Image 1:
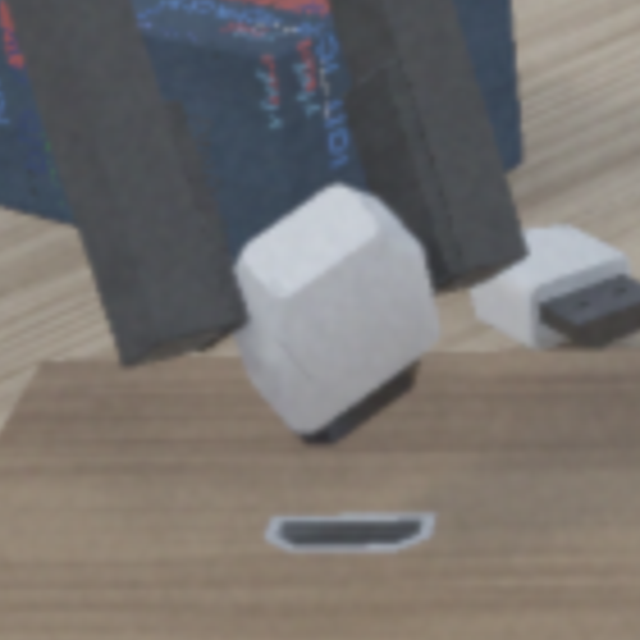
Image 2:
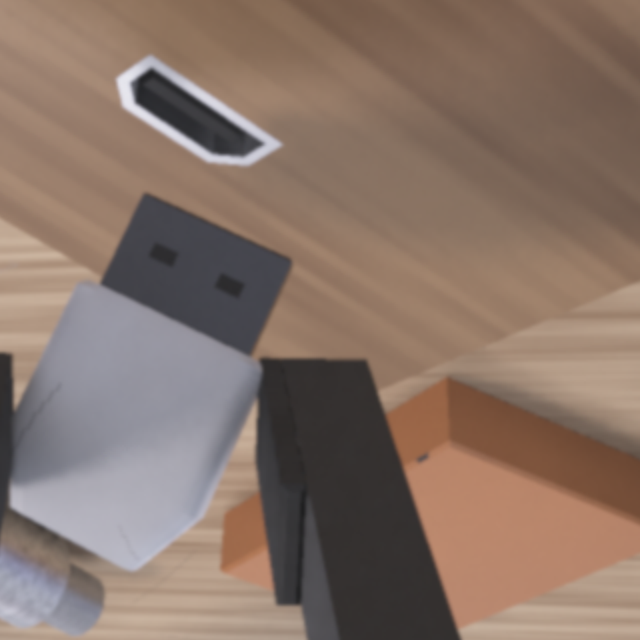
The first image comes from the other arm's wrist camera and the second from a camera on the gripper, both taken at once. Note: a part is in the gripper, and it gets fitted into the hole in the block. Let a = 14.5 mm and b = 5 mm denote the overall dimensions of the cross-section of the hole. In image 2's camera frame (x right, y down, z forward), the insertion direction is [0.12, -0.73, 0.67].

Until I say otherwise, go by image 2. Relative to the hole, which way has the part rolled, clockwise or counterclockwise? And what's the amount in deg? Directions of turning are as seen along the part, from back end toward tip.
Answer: Counterclockwise, 41°
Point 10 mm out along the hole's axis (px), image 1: (336, 442)
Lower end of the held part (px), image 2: (219, 229)
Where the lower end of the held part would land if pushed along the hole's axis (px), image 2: (229, 116)
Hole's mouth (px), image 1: (348, 533)
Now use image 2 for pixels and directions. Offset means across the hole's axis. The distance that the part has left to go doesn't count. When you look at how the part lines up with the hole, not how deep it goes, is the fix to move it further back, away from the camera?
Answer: Yes
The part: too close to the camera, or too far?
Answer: Too close
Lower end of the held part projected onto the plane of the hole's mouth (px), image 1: (374, 519)
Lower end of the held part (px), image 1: (360, 402)
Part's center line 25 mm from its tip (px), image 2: (92, 499)
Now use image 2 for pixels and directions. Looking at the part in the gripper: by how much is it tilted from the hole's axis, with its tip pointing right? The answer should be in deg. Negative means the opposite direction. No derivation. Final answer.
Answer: 20
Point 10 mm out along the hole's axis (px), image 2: (182, 203)
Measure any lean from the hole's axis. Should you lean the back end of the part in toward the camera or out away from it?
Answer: toward
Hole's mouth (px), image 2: (192, 117)
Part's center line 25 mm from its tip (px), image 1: (316, 261)
